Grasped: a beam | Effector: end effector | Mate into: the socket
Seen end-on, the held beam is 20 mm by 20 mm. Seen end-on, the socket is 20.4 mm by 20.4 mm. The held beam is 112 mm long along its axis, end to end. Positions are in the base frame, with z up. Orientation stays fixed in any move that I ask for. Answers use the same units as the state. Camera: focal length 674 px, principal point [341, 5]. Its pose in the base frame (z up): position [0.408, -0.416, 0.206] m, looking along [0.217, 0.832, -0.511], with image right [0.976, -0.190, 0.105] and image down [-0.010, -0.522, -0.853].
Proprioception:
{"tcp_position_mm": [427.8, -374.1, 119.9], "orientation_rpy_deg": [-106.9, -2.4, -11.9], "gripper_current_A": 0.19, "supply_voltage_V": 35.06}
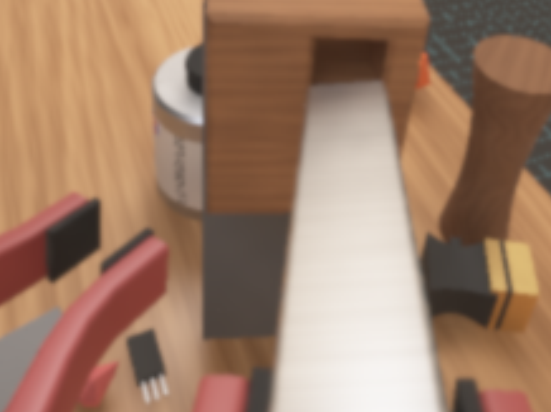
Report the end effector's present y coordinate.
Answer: -374.1

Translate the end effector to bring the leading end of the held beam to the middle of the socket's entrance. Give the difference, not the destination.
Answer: [4.0, 19.3, 0.2]
